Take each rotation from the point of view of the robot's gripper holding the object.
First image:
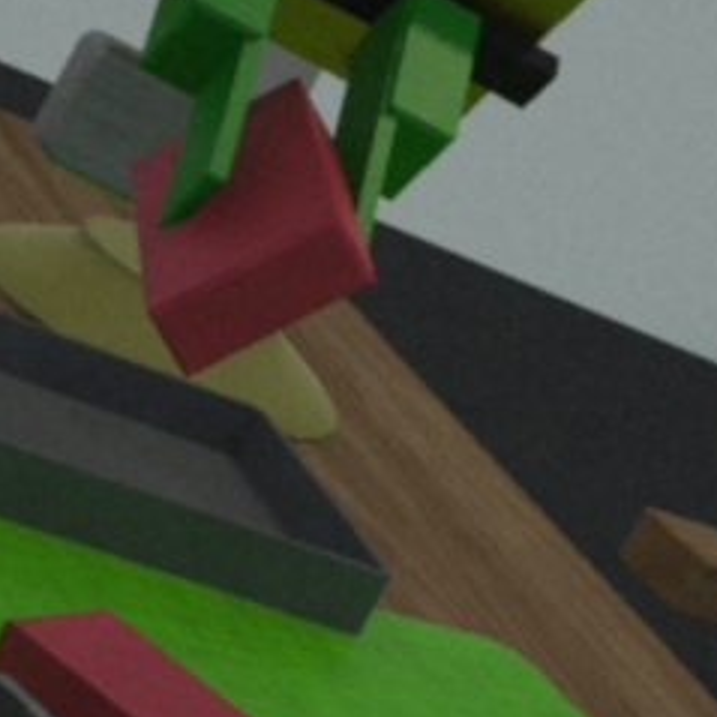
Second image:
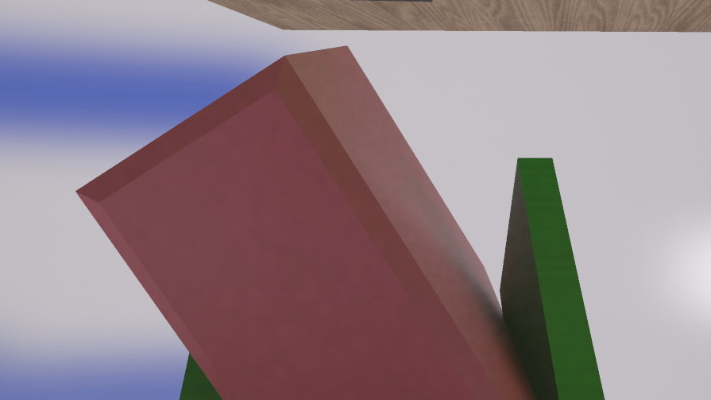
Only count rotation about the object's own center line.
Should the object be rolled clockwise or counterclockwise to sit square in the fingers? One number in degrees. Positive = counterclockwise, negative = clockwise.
-32
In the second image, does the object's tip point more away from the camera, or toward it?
Away
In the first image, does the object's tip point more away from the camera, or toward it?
Toward
